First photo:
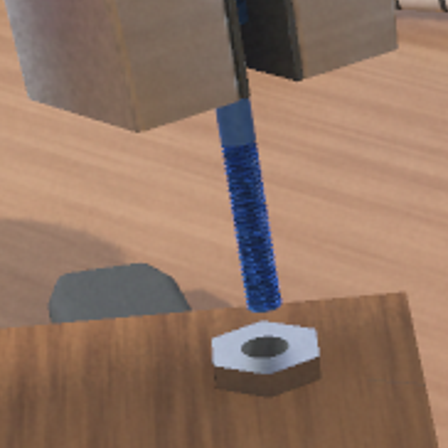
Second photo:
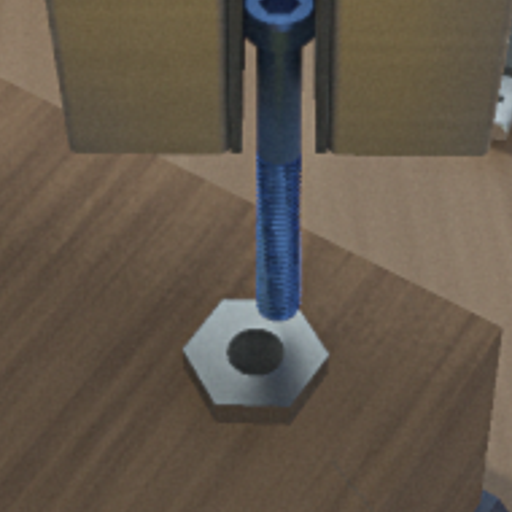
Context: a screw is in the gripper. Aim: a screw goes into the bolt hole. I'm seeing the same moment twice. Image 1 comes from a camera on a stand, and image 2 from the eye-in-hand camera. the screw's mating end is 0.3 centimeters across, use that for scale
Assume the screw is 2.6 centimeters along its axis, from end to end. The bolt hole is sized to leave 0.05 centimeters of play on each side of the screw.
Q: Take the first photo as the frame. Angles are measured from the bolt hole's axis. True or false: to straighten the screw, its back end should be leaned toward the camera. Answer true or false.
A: true
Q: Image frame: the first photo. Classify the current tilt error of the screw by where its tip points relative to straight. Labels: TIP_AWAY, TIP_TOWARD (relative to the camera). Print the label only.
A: TIP_TOWARD
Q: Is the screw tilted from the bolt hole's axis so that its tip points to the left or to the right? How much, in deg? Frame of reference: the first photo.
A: Right, 3.6°
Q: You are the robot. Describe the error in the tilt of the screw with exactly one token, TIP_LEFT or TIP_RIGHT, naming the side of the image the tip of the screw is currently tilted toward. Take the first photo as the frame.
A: TIP_RIGHT
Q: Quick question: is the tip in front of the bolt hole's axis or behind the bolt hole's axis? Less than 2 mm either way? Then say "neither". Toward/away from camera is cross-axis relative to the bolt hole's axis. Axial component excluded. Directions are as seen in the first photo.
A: Behind
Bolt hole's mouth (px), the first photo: [265, 347]
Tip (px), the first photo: [264, 306]
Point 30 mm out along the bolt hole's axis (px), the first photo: [234, 5]
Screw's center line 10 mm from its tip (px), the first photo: [246, 192]
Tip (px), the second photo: [278, 307]
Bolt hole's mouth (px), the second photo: [255, 351]
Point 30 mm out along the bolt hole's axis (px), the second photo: [251, 48]
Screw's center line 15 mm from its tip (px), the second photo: [278, 143]
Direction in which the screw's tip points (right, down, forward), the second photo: [0.01, 0.80, 0.61]
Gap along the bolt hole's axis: 3 mm
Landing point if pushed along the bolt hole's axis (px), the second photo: [278, 329]
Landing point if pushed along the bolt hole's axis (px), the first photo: [267, 334]
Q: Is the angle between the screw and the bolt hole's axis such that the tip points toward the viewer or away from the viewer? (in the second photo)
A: Toward
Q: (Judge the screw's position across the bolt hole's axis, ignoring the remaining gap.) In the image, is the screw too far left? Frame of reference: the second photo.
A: No
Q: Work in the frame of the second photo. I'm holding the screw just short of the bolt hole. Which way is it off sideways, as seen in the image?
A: Right.
